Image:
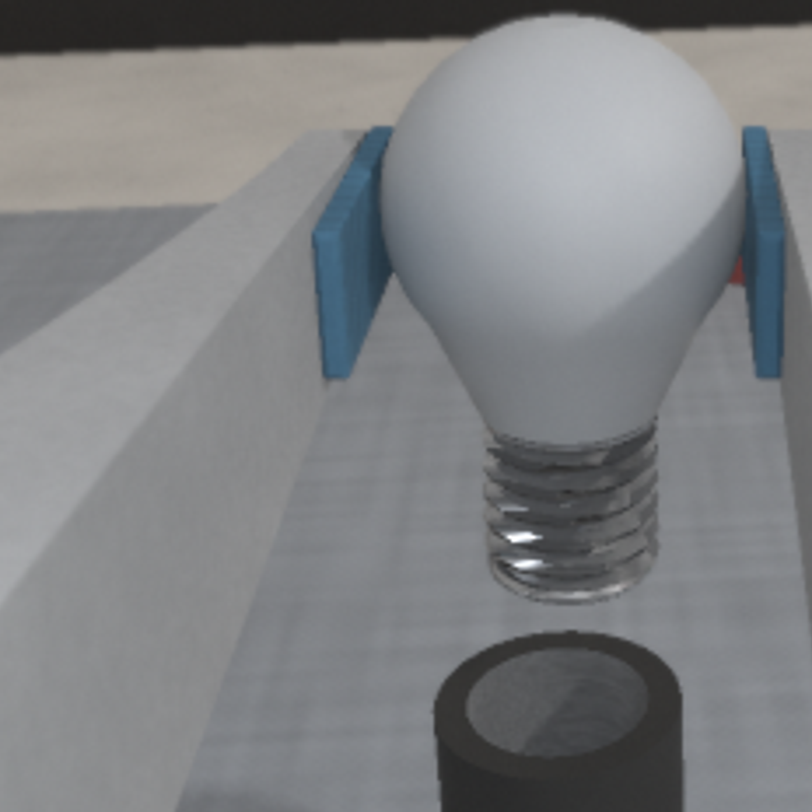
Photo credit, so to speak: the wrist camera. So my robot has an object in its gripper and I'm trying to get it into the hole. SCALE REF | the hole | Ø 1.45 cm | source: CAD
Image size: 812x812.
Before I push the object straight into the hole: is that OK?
No. Move the object 1.7 mm left and 3.1 mm to the near side. Then guide it straight in.
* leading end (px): [572, 561]
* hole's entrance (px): [557, 699]
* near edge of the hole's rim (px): [560, 756]
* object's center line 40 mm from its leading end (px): [562, 73]
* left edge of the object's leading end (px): [488, 565]
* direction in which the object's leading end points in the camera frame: [0.00, 0.94, 0.33]
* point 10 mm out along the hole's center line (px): [552, 590]
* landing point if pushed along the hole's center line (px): [578, 676]
